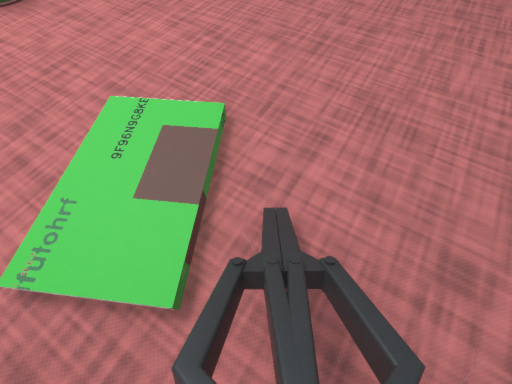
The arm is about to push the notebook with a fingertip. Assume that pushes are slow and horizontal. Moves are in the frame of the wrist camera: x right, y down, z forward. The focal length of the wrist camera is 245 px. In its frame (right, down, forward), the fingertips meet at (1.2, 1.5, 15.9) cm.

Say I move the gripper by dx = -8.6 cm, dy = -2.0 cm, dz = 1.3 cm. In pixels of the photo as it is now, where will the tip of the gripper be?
(150, 184)

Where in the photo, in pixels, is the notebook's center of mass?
(137, 180)

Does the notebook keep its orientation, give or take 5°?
Yes.
